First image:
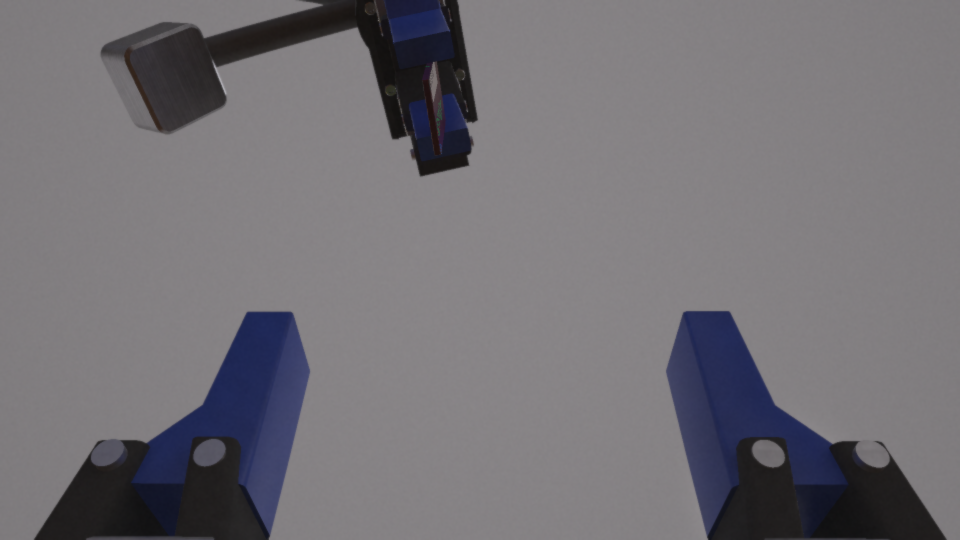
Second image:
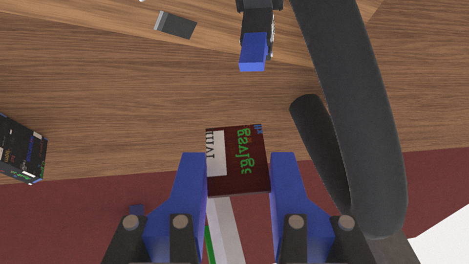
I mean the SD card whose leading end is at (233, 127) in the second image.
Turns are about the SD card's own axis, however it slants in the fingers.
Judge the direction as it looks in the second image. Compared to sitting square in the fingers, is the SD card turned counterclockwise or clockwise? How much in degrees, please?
2.2° counterclockwise
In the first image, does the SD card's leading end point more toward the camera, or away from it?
toward
